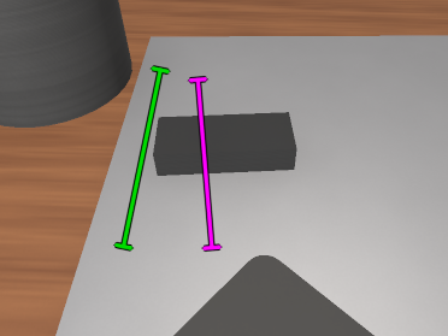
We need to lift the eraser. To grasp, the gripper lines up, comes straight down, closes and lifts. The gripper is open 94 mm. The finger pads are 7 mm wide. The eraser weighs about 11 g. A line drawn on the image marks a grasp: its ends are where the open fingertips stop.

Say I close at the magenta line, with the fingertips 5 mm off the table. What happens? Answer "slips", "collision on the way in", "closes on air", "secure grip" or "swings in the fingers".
secure grip
